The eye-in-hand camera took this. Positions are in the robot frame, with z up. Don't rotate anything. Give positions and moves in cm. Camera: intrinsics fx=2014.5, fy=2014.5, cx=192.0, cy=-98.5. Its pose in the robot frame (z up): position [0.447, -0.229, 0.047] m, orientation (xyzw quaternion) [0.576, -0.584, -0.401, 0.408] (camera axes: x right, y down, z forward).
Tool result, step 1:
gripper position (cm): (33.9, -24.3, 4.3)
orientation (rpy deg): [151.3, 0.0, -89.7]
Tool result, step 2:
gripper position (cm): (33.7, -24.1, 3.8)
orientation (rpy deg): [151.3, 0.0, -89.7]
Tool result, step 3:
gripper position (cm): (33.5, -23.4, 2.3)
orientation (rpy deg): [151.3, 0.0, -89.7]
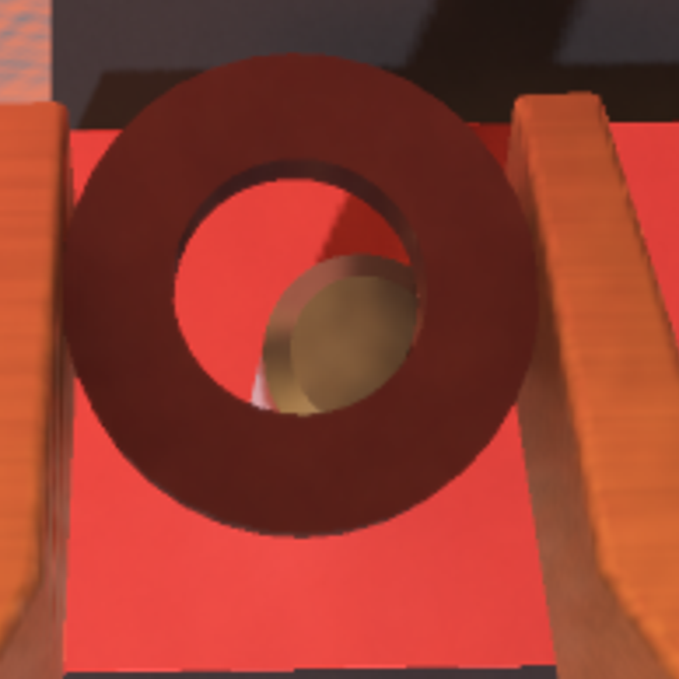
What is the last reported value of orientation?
[151.3, 0.0, -89.7]

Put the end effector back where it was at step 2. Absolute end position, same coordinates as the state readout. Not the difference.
(33.7, -24.1, 3.8)
